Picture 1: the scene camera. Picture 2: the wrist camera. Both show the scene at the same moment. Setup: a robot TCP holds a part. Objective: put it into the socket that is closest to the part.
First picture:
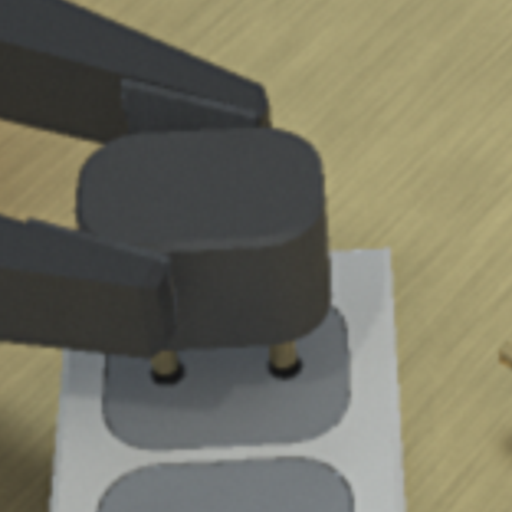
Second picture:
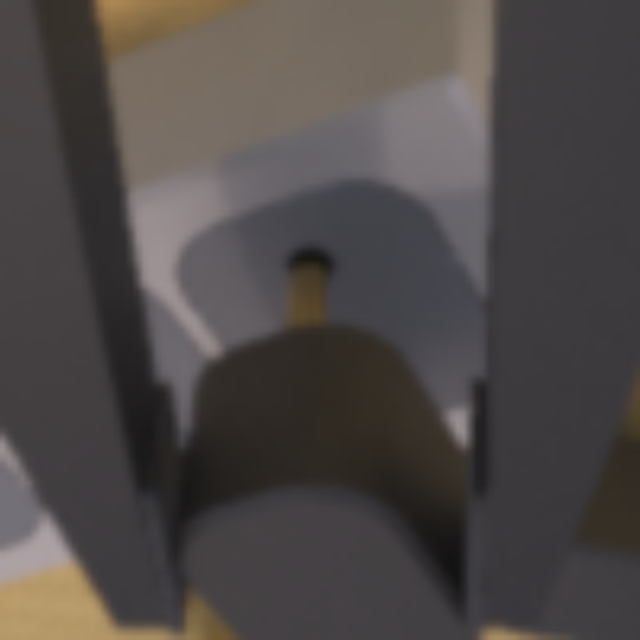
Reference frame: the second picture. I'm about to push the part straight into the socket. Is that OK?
Yes. It's lined up and straight, so slide it straight in.

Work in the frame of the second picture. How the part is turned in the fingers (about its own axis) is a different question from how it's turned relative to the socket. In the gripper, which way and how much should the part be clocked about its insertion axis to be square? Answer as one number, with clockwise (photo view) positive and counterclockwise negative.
24°

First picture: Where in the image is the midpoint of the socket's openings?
[226, 369]

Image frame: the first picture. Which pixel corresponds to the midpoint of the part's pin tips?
[224, 362]

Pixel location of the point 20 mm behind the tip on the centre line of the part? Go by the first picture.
[212, 279]

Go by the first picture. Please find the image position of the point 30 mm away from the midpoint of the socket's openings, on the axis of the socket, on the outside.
[208, 243]

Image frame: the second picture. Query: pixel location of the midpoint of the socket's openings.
[347, 318]

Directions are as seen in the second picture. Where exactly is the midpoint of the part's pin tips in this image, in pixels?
[346, 328]

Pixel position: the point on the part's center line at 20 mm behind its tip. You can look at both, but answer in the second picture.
[339, 456]

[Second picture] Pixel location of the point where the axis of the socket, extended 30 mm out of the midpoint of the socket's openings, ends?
[337, 514]

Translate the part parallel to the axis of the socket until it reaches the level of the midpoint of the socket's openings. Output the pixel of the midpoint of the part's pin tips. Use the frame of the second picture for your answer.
[346, 318]

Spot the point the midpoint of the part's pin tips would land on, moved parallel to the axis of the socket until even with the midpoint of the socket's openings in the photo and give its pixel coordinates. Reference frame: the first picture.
[225, 369]
